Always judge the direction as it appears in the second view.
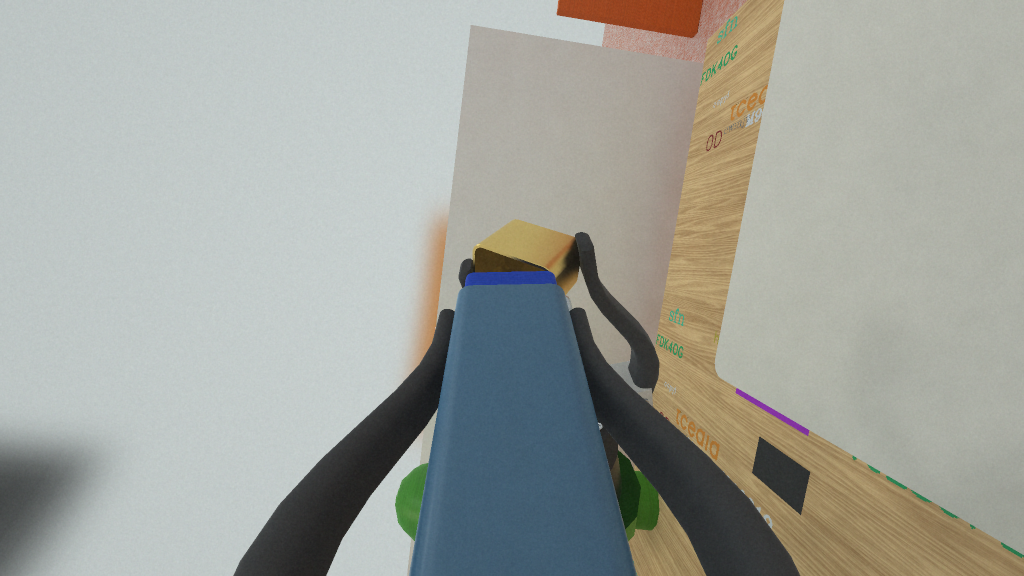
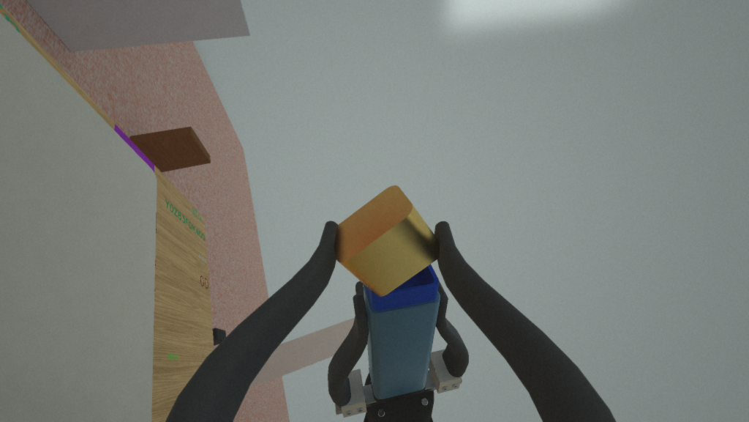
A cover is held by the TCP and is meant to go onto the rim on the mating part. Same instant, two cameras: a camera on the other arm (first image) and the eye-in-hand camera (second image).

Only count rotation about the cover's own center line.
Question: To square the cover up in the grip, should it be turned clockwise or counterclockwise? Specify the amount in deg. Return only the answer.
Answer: Clockwise, 19.8°
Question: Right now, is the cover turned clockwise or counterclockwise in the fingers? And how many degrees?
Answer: Counterclockwise, 19.8°
